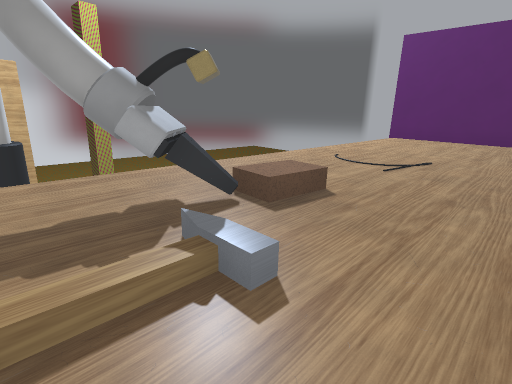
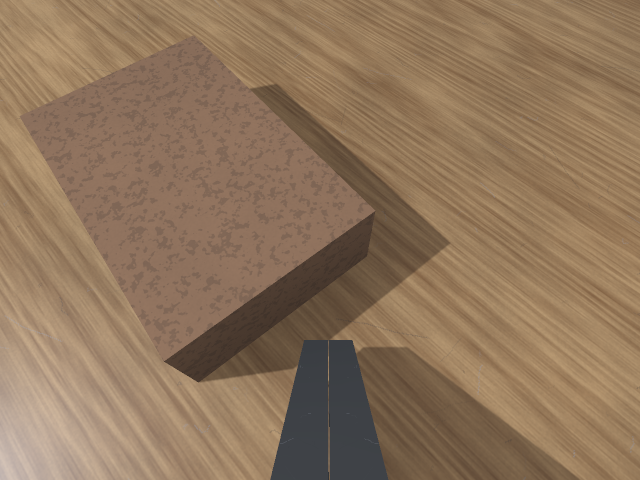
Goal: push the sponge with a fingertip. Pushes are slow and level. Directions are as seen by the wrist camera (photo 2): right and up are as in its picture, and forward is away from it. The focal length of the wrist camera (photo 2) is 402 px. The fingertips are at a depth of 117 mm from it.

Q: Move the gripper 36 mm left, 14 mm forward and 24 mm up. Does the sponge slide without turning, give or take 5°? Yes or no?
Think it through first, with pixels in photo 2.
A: The push goes from (328, 358) to (217, 272).
In photo 2, it goes mostly left.
The center of mass is at (195, 187). Projected to the push's height, it's at (198, 193).
The push's line passes below the center of mass.
Pushing left, below the center of mass, turns it clockwise.
Answer: No
